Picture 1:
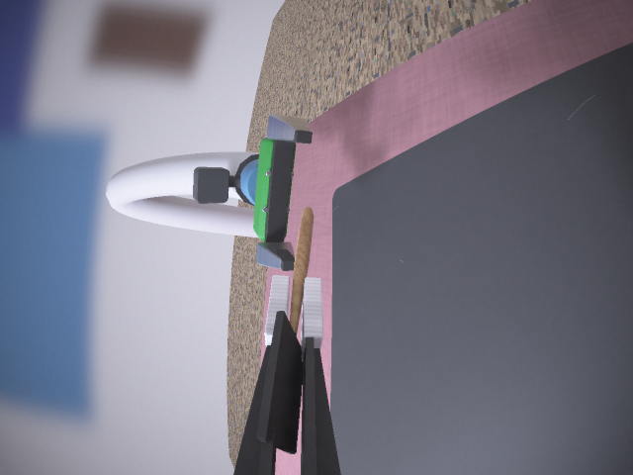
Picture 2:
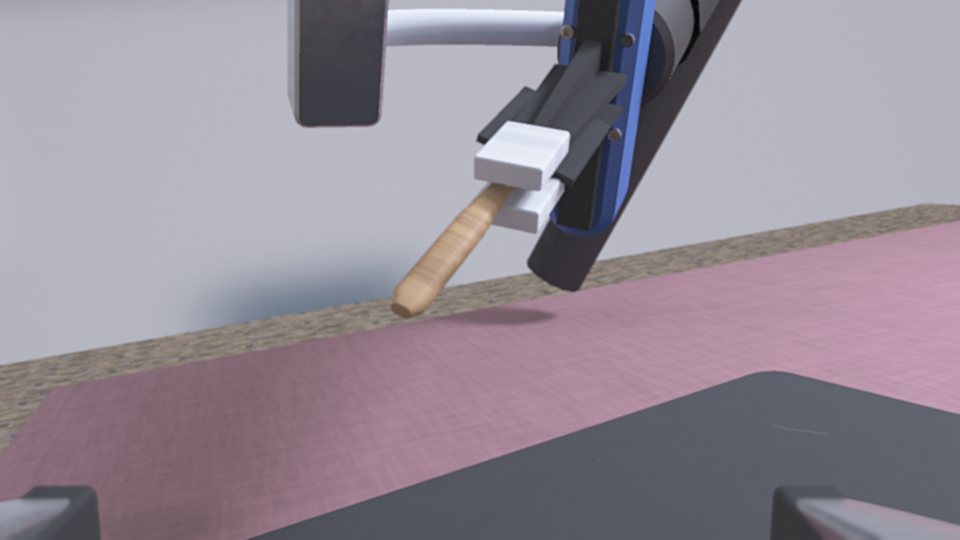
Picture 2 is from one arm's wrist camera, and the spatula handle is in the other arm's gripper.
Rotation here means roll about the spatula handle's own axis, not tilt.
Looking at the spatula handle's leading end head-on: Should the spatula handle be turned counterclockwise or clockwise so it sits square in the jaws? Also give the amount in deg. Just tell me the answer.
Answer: counterclockwise, 16 degrees
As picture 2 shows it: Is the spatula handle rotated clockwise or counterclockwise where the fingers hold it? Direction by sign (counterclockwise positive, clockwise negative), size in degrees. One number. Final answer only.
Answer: -16
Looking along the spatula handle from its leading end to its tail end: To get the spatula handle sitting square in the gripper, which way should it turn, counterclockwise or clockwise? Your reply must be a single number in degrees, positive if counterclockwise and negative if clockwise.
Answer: 16
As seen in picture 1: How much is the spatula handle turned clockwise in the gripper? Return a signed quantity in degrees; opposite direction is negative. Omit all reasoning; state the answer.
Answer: -16
